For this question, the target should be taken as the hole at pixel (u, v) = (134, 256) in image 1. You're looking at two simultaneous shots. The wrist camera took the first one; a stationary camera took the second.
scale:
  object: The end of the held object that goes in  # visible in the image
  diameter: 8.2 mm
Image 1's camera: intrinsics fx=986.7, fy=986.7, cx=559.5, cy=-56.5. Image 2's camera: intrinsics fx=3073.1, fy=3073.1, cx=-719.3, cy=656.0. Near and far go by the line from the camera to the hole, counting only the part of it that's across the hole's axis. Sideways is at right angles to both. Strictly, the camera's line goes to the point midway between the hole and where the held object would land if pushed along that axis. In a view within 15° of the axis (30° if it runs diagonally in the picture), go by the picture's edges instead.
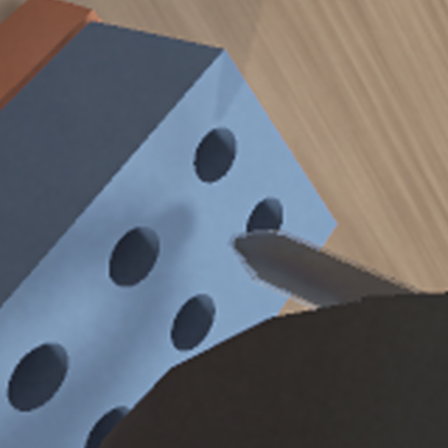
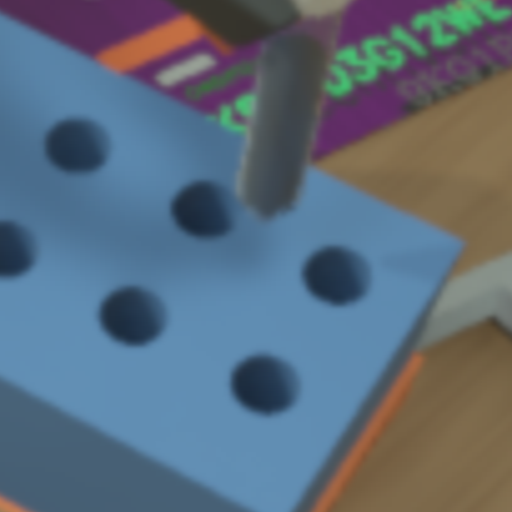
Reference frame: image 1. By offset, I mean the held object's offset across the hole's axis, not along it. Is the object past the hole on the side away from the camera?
Yes

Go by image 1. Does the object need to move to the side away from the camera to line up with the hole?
No

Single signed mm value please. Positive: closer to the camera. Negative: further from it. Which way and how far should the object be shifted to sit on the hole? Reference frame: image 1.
7

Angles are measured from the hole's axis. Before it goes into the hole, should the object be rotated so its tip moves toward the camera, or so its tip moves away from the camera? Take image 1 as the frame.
It should be rotated so its tip moves away from the camera.

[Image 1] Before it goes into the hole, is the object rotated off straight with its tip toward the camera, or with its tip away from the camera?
It's rotated with its tip toward the camera.

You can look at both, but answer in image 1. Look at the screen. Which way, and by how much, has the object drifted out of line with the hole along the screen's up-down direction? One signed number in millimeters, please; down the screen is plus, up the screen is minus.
-7 mm

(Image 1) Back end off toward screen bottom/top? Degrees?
Toward screen bottom, 4°

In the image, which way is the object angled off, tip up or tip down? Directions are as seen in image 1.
Tip up
